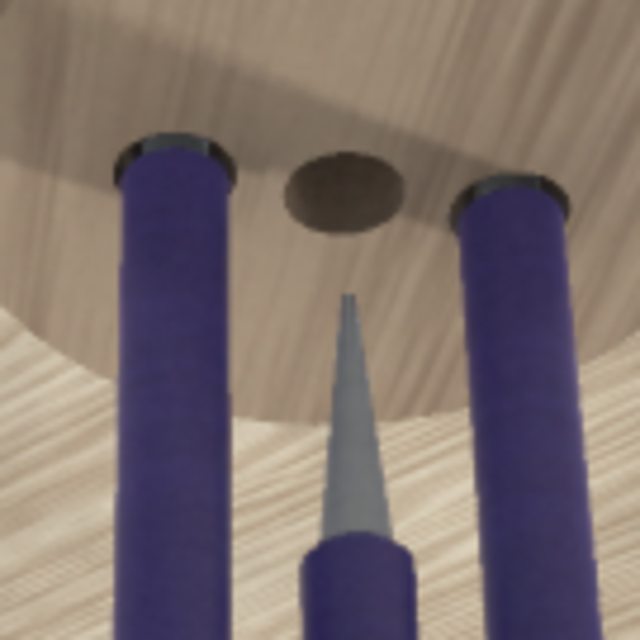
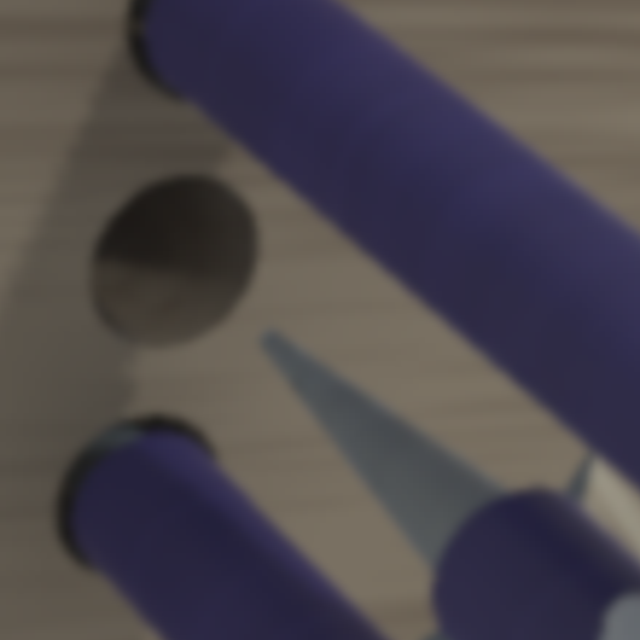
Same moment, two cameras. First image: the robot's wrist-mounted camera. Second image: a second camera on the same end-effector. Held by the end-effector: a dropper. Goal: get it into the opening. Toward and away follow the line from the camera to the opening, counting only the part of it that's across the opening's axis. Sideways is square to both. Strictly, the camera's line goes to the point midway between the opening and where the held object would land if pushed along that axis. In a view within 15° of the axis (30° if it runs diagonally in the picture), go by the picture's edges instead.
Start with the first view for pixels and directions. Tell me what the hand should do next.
It's lined up and straight, so guide it straight in.
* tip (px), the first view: (348, 297)
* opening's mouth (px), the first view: (344, 194)
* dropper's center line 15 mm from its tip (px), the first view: (353, 452)
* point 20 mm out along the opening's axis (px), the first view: (351, 394)
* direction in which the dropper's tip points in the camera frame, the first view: [0.00, -0.89, 0.46]
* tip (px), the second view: (269, 339)
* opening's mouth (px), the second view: (175, 262)
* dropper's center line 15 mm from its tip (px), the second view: (407, 470)
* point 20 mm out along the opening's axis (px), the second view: (348, 426)
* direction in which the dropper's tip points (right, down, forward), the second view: [-0.48, -0.51, 0.72]
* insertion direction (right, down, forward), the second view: [-0.48, -0.50, 0.72]
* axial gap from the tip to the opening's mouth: 10.1 mm
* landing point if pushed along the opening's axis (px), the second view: (184, 259)
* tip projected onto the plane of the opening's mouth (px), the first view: (344, 199)
